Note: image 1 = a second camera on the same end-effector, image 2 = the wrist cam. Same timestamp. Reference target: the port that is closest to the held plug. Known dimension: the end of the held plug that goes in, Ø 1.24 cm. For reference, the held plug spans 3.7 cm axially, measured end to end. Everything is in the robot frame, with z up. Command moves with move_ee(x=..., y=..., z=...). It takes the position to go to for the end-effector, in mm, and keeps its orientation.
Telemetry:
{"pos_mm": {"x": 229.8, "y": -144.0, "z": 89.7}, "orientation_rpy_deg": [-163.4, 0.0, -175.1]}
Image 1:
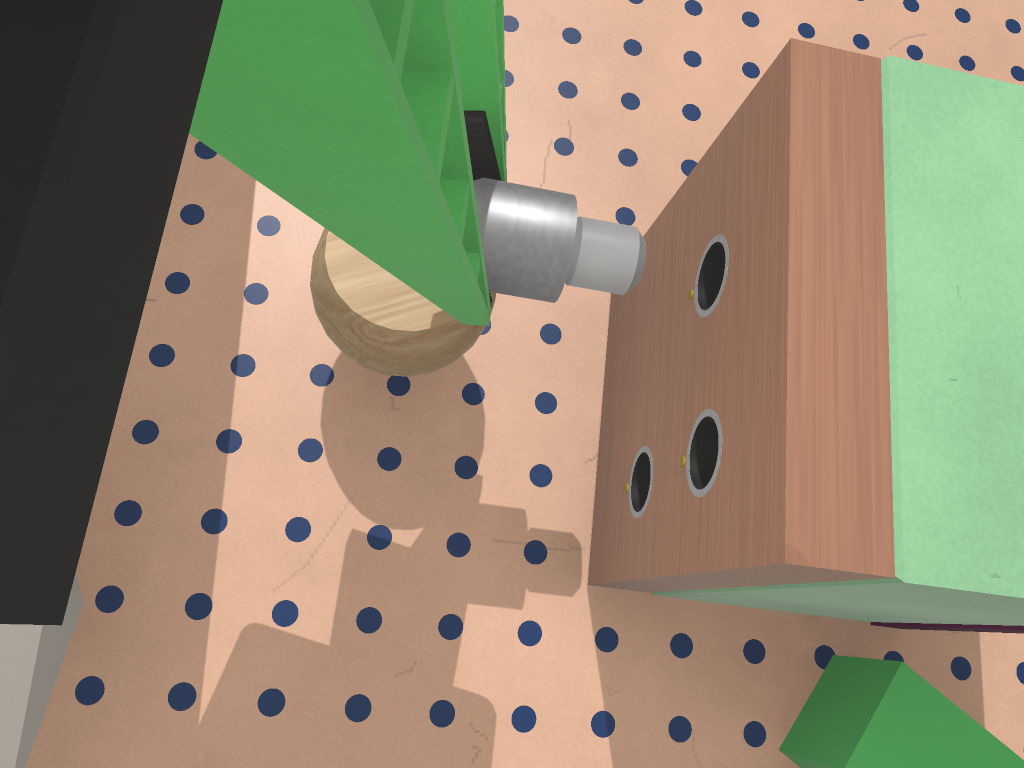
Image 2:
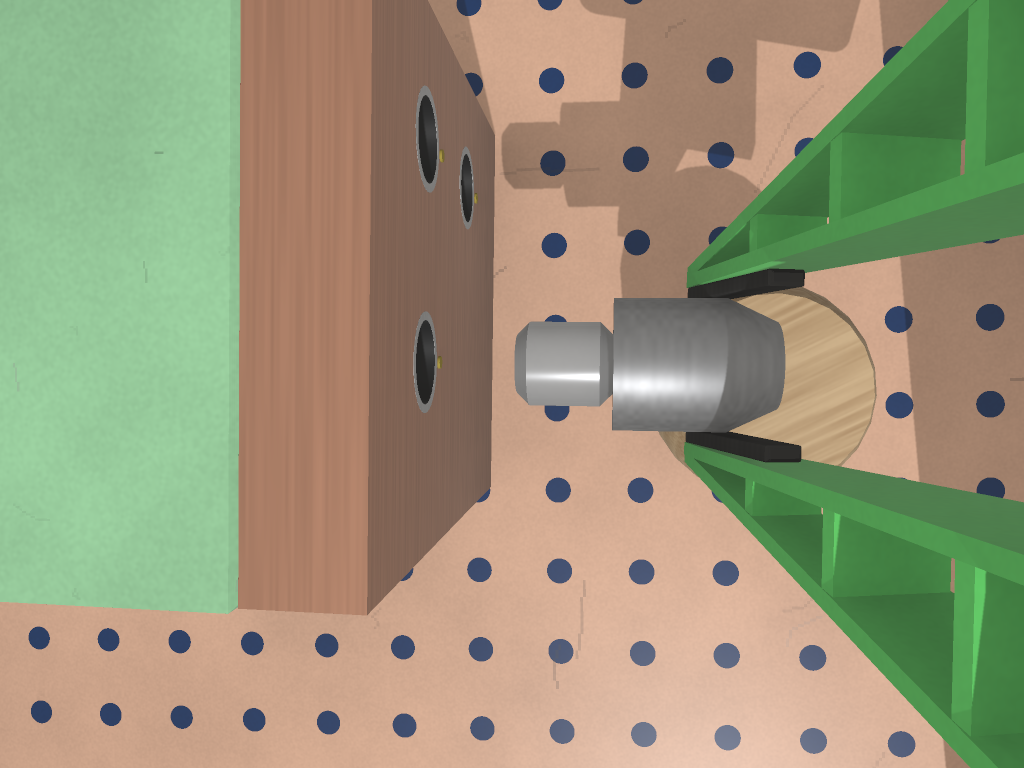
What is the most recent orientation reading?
[-163.4, 0.0, -175.1]
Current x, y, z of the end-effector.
{"x": 229.8, "y": -144.0, "z": 89.7}
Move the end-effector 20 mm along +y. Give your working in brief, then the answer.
Now at {"x": 229.8, "y": -144.0, "z": 89.7}
Move by {"x": 0.0, "y": 20.0, "z": 0.0}
x: 229.8 + 0.0 = 229.8
y: -144.0 + 20.0 = -124.0
z: 89.7 + 0.0 = 89.7
Final answer: move_ee(x=229.8, y=-124.0, z=89.7)
